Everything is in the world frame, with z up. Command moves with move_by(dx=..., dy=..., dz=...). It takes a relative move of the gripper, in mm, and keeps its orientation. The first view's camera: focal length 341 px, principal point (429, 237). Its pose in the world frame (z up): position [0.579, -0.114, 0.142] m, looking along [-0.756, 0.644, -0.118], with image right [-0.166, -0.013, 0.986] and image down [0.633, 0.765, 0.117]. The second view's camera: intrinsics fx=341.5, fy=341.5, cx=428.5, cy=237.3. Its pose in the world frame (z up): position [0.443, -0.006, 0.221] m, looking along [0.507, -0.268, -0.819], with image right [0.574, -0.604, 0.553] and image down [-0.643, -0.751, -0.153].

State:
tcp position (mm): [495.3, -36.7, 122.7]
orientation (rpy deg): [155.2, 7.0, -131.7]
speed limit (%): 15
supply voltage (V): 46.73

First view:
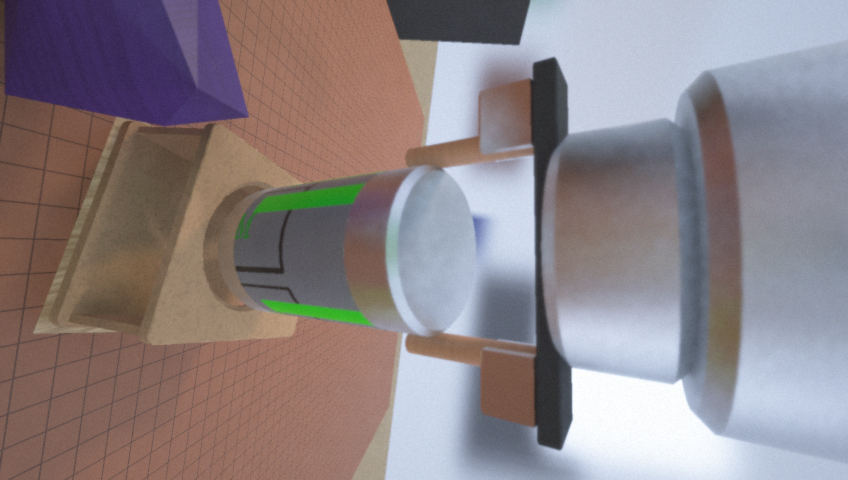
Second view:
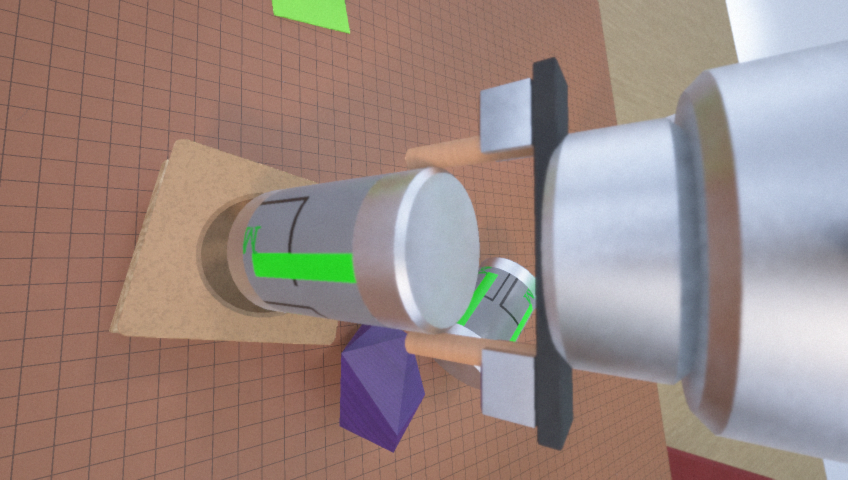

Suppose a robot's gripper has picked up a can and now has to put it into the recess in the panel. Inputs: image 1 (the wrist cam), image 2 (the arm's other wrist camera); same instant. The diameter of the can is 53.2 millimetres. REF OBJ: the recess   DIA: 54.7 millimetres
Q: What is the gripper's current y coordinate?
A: -36.7 mm
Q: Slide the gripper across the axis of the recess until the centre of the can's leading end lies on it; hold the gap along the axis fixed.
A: move_by(dx=-2.4, dy=1.6, dz=0.2)
